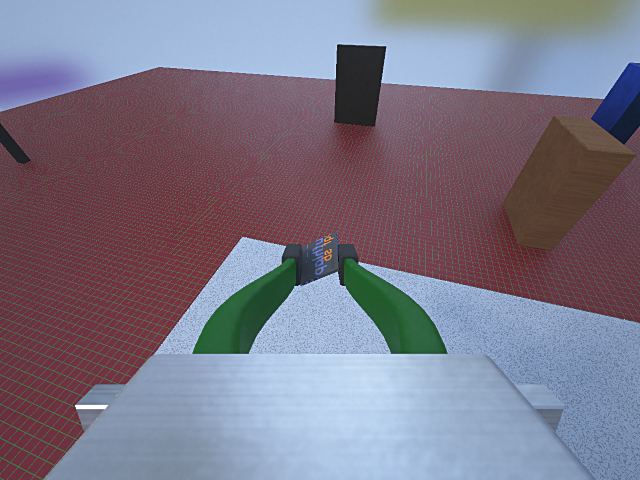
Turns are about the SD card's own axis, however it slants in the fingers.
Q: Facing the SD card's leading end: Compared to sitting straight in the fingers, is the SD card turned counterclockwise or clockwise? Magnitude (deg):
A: Clockwise, 29.8°
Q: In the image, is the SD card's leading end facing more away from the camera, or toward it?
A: Away
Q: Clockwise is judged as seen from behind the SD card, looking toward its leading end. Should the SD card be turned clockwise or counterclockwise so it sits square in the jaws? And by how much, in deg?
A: Clockwise, 29.8°
